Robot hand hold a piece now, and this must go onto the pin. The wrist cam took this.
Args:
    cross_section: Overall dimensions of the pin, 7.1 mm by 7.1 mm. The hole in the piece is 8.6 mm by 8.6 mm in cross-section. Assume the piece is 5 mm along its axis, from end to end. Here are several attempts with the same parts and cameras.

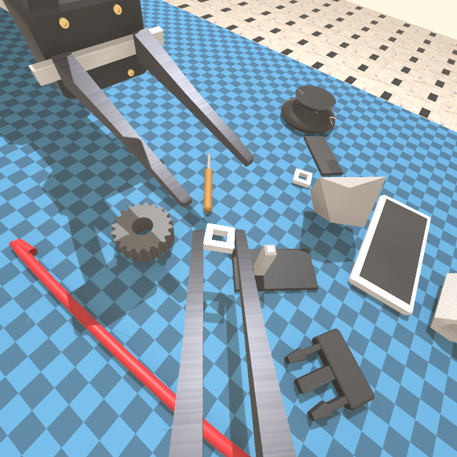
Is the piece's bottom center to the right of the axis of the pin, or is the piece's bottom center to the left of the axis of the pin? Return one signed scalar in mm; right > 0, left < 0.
-30.9
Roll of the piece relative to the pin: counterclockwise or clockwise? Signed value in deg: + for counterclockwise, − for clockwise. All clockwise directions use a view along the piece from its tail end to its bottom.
-9
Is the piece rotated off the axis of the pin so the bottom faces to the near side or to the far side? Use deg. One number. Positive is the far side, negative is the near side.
-14
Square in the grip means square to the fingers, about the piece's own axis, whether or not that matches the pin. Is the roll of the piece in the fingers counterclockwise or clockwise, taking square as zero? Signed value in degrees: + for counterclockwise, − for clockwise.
-8
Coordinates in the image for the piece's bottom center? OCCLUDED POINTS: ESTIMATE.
(218, 240)

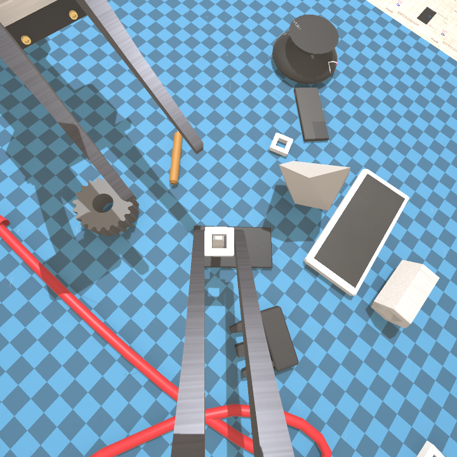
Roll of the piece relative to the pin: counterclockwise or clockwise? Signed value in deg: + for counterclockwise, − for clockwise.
0
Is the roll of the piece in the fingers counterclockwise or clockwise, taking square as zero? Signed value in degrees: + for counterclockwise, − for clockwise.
-2
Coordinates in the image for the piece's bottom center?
(219, 242)

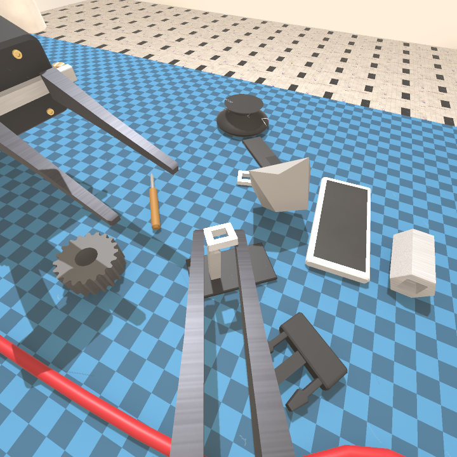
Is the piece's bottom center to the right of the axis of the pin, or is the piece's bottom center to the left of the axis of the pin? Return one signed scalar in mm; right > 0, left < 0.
+4.3
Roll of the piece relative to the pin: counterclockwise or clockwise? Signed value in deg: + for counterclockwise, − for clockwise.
-1
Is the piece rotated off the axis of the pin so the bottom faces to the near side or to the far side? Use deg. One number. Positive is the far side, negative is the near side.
-17
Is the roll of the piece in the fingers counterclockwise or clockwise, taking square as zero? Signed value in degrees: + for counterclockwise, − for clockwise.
+10
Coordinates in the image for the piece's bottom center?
(220, 239)

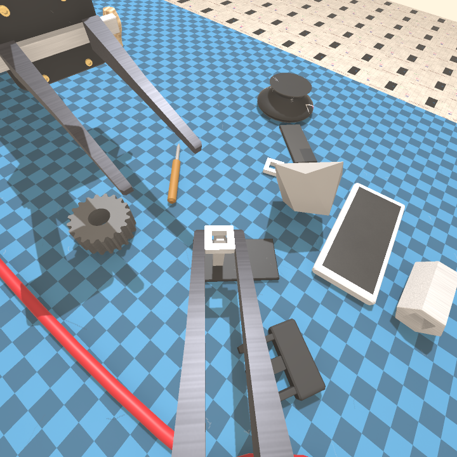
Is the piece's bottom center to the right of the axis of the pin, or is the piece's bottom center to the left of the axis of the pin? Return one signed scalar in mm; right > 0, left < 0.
-0.3
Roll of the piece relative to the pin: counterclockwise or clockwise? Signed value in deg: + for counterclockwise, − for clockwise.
0
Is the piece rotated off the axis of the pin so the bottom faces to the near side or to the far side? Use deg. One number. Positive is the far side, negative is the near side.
-6
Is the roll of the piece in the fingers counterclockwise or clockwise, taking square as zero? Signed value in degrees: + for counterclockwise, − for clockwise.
0
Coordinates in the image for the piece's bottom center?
(219, 241)

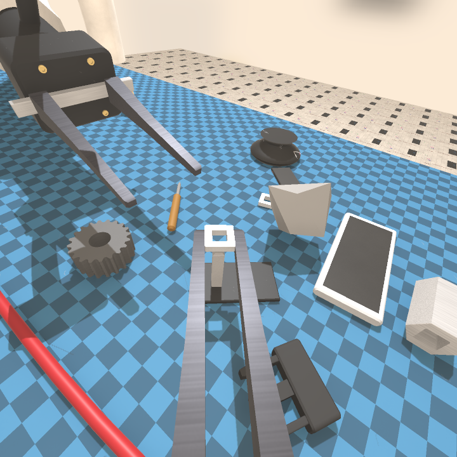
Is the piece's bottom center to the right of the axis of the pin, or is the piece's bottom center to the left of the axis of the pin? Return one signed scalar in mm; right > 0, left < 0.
0.0
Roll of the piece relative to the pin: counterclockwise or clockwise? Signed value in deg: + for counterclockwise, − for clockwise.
0
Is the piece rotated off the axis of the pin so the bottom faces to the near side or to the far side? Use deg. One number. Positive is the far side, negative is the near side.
0
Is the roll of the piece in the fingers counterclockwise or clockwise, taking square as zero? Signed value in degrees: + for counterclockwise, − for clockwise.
0
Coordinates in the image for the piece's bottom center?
(219, 240)

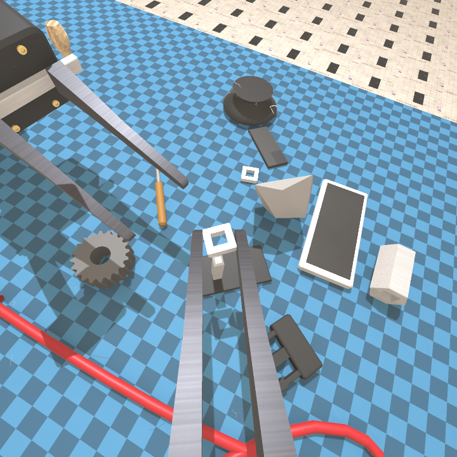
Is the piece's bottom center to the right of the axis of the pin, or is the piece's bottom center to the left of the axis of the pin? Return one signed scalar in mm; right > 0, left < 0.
-0.3
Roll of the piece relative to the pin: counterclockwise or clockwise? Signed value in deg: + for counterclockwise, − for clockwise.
+1
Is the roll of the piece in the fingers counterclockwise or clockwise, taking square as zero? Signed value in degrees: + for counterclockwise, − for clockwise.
+11
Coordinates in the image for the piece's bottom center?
(219, 241)

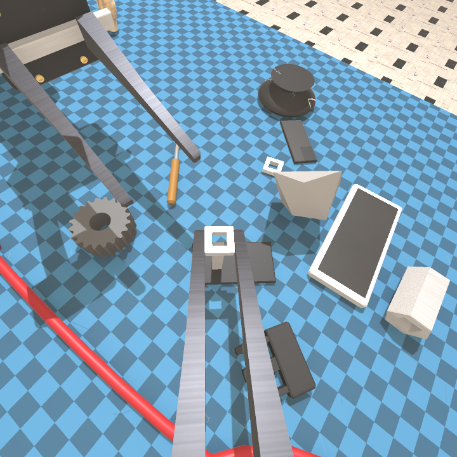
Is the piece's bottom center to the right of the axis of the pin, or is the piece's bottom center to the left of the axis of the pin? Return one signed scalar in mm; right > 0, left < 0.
0.0
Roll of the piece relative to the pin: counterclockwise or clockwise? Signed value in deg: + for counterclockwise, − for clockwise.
0
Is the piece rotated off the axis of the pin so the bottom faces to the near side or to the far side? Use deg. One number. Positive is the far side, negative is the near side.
0
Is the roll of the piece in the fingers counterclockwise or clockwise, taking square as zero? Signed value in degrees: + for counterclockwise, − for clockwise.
0
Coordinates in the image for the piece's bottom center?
(219, 242)

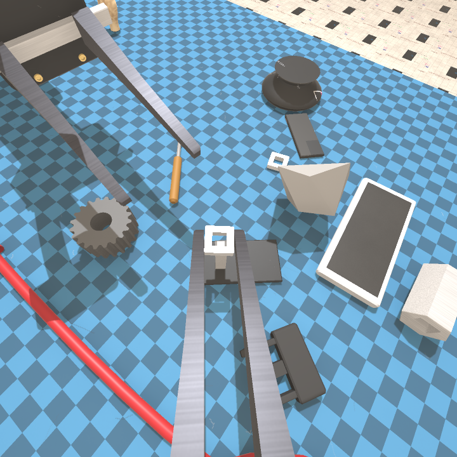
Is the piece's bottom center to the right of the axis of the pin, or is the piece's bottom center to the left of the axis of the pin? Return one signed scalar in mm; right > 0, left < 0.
-1.2
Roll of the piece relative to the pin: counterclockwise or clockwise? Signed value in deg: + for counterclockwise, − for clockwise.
-3
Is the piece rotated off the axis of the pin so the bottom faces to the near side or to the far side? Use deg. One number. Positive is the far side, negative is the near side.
0
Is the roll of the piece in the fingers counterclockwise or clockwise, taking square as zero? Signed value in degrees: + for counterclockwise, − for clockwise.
-3
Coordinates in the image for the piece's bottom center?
(219, 242)
